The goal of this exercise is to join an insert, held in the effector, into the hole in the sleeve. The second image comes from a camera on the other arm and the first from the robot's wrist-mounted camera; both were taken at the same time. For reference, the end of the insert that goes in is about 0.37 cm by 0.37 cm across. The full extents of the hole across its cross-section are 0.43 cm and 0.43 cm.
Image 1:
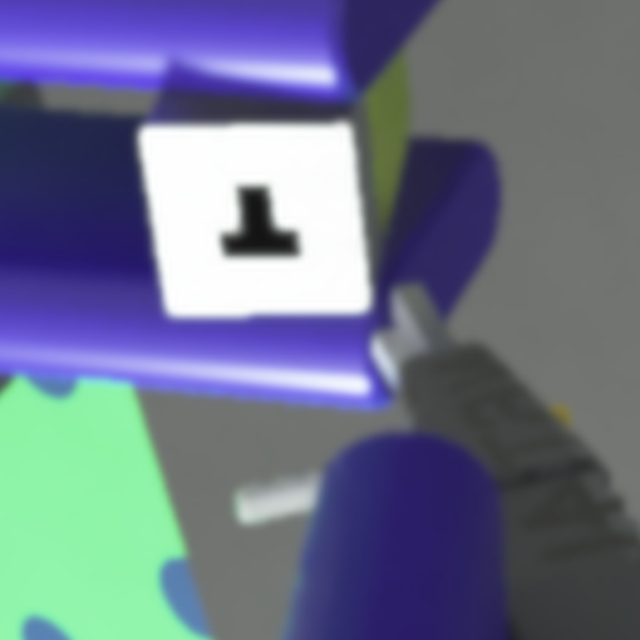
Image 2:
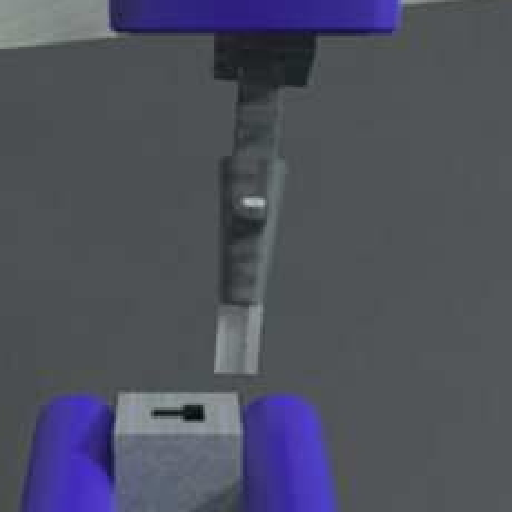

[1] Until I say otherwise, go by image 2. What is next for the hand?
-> Swing the insert's back end 4° left and 23° toward the camera, pivoting on its tip. Shift the insert 5 mm left and 7 mm toward the camera. Then slide it straight in.
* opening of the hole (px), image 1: (257, 221)
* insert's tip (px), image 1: (407, 315)
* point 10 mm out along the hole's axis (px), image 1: (226, 317)
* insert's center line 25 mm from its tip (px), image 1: (576, 604)
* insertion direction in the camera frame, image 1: [0.01, -0.54, 0.84]
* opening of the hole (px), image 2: (178, 412)
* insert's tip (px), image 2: (234, 374)
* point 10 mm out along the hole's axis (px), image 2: (178, 296)
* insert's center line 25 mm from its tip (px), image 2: (259, 97)
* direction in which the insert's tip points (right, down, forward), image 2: [-0.09, 1.00, -0.01]
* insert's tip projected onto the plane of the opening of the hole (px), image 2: (234, 385)
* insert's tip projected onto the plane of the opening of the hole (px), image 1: (409, 306)

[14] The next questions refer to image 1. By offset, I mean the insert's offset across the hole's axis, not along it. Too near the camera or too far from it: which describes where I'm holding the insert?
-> Too far from it.
